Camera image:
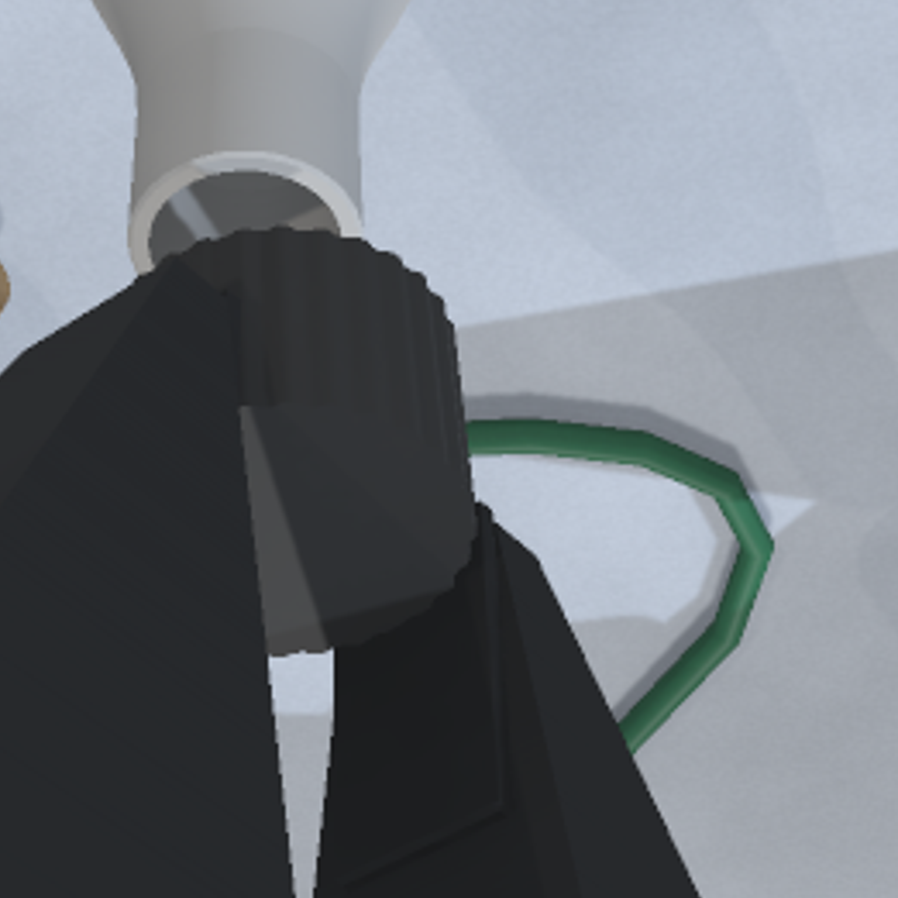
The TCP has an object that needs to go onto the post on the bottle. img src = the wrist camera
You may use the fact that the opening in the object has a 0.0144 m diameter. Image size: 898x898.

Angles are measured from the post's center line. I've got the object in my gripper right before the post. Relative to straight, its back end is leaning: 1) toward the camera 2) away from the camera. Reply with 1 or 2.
2
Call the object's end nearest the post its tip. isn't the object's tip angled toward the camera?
yes
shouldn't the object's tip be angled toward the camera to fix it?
no
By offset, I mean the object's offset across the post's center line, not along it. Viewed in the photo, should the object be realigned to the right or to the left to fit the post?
Left
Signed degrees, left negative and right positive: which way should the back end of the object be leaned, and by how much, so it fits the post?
-2°
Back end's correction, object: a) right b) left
b
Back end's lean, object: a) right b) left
a
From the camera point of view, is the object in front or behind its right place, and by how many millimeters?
In front, 0.8 mm
